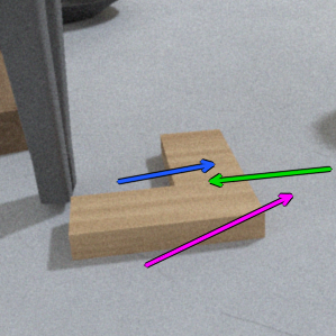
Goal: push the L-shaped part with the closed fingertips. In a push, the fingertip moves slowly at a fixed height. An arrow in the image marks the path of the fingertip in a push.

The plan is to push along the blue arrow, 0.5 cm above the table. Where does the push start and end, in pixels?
From (119, 181) to (212, 164)

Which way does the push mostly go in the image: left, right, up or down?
right

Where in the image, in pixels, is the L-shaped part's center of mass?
(182, 191)

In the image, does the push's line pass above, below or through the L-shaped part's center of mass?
Above it

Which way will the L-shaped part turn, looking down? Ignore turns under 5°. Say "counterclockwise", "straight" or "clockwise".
clockwise
